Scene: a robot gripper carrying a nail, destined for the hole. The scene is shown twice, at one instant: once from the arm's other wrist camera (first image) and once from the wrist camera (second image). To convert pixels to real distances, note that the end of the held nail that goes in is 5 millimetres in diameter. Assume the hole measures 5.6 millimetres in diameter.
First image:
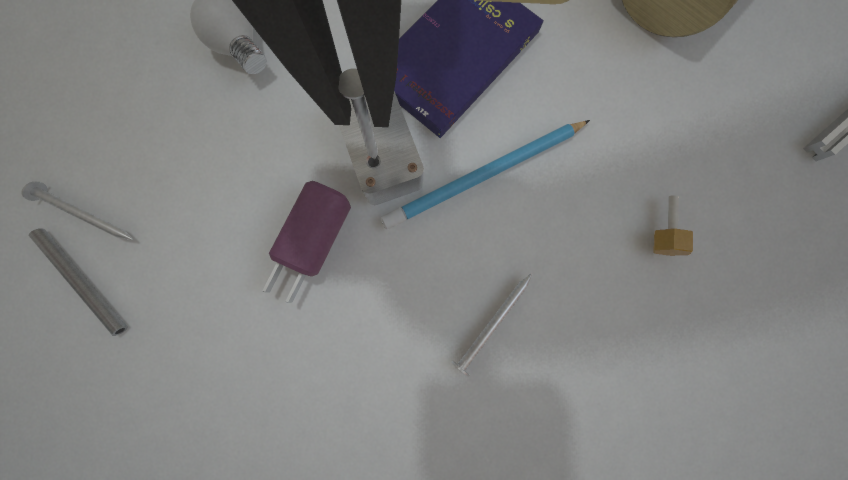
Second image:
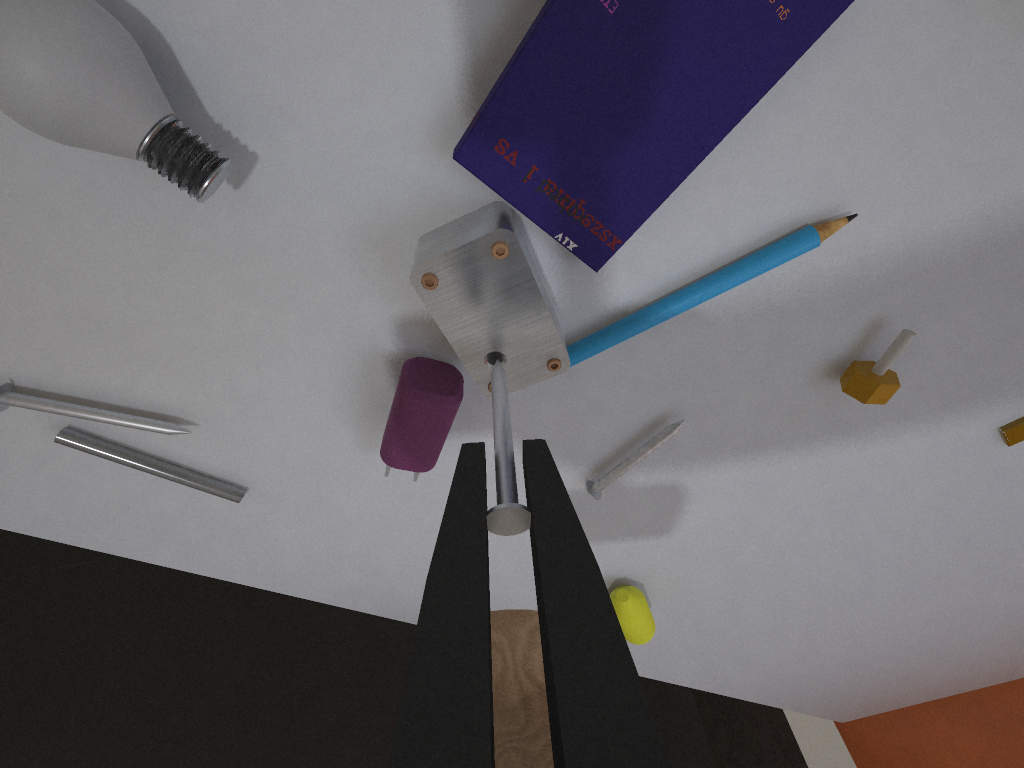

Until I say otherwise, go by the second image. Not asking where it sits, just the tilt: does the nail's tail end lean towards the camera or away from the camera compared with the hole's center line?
Towards

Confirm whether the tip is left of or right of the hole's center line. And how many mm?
Right, 0.8 mm

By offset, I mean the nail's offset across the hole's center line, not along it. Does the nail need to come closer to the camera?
No.

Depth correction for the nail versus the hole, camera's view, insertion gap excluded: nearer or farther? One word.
farther
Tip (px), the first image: [374, 158]
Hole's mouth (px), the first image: [373, 161]
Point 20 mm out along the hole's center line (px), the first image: [367, 144]
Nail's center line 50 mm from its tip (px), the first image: [358, 102]
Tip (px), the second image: [497, 360]
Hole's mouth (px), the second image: [495, 360]
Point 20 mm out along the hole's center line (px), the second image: [497, 400]
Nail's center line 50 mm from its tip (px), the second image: [506, 479]
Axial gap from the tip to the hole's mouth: 1.3 mm
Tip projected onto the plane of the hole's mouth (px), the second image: [497, 358]
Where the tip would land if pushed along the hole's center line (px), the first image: [374, 159]
